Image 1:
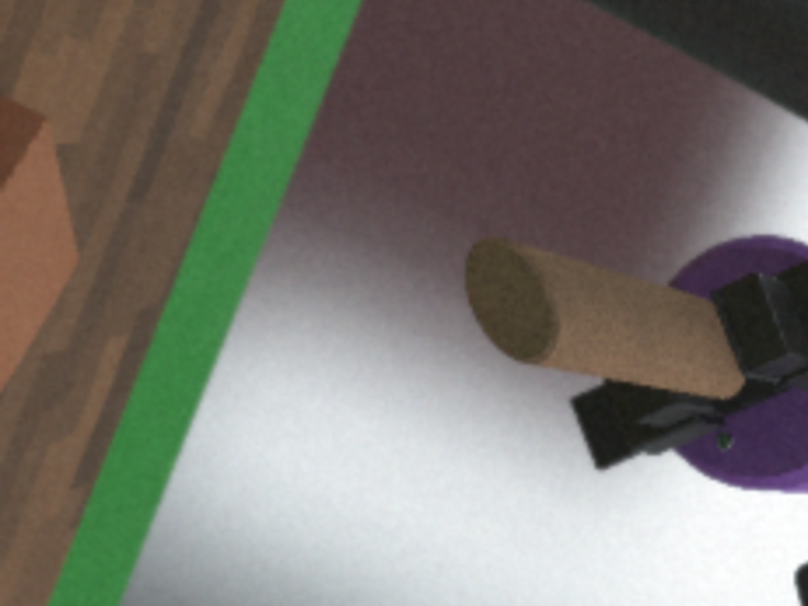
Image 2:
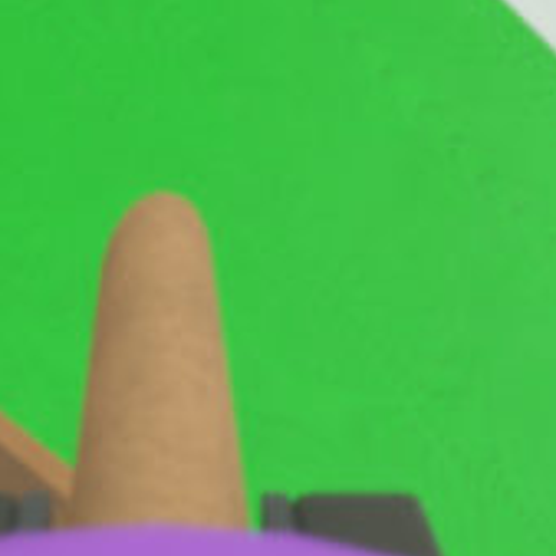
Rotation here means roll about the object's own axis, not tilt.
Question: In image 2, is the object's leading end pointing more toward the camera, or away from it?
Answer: Away
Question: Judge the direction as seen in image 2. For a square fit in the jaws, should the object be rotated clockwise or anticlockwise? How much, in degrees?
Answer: 8° anticlockwise
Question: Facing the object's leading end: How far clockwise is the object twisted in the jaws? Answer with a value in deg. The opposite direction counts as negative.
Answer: -8
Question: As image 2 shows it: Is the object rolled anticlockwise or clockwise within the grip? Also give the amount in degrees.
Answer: 8° clockwise
